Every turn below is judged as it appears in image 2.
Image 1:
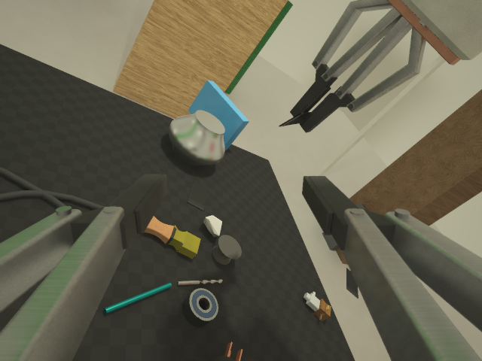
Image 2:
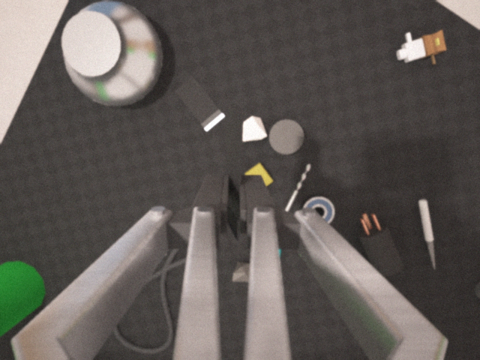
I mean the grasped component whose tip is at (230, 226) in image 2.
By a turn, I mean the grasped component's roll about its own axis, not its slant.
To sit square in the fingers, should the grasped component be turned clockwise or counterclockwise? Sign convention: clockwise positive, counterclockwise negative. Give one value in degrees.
15
